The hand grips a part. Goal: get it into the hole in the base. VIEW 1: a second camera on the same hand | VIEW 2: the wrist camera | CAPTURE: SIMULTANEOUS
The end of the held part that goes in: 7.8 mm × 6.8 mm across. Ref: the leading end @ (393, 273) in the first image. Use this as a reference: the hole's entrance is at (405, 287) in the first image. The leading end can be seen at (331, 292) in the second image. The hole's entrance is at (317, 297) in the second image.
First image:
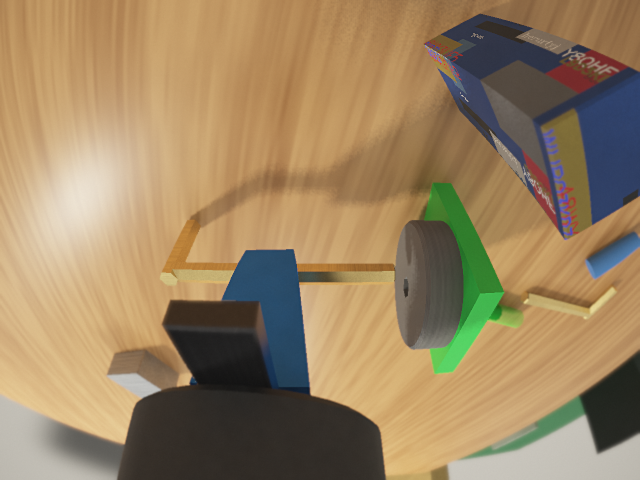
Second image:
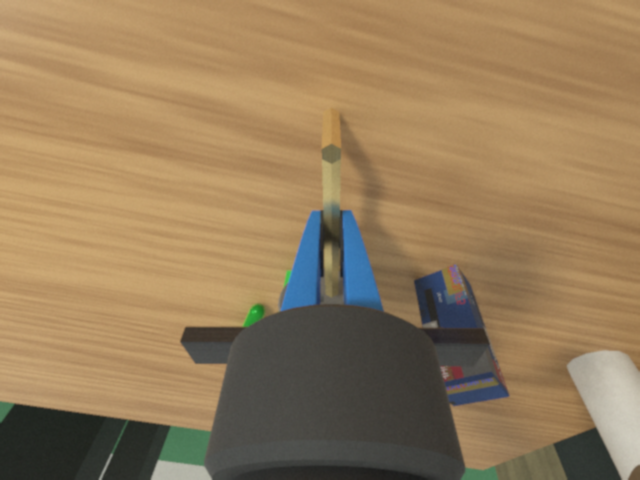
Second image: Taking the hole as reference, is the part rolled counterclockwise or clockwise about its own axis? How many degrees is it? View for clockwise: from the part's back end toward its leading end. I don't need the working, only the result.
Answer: counterclockwise, 3°
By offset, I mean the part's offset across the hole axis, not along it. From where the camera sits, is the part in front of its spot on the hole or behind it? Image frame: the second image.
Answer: in front
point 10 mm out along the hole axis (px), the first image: (380, 287)
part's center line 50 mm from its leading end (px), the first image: (255, 273)
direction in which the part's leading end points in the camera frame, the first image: [1.00, 0.00, -0.01]
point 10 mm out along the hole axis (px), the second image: (316, 286)
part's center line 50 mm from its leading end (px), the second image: (331, 220)
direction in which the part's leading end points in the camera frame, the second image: [0.03, 0.73, 0.68]
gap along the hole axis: 6.2 mm
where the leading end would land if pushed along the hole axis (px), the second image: (331, 299)
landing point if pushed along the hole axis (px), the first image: (410, 273)
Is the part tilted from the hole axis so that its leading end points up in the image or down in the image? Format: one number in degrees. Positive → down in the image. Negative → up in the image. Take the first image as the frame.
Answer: 0
